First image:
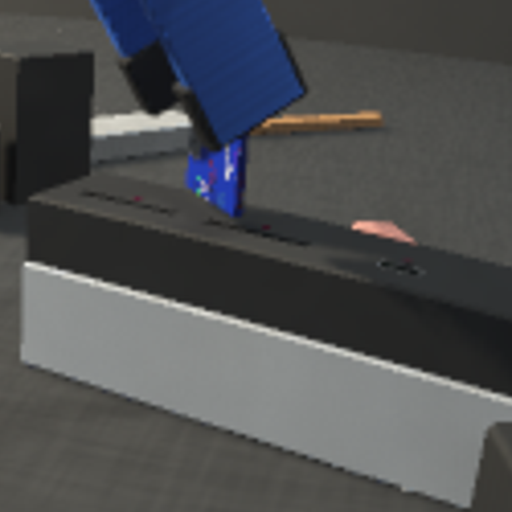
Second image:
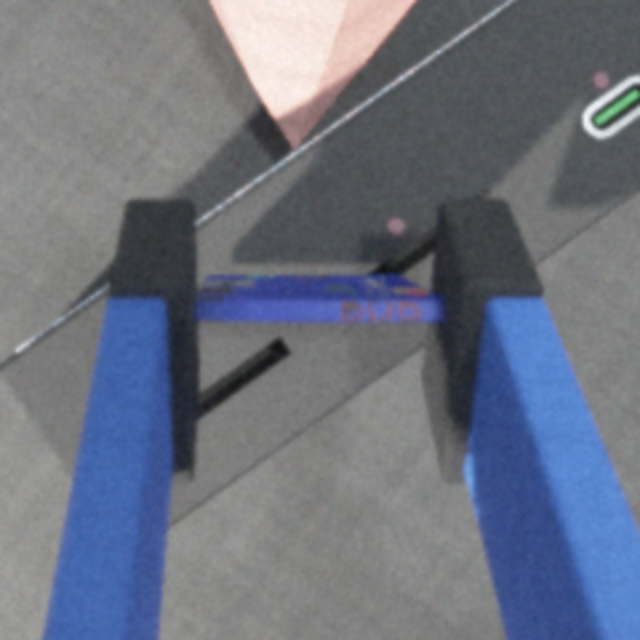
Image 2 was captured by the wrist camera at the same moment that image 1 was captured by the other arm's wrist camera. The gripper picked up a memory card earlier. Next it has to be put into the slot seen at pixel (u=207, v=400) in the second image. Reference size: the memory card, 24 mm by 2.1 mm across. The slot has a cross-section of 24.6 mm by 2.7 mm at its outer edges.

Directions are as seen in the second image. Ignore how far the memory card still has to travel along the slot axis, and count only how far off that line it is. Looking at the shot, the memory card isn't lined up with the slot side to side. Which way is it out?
Right
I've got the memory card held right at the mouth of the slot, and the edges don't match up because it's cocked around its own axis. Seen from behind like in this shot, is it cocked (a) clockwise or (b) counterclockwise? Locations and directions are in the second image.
a
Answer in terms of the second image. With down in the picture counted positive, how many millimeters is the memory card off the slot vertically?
-15.2 mm
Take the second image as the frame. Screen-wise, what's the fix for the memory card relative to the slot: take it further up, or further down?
Take it further down on the screen.
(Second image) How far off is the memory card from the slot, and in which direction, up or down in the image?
15.2 mm up
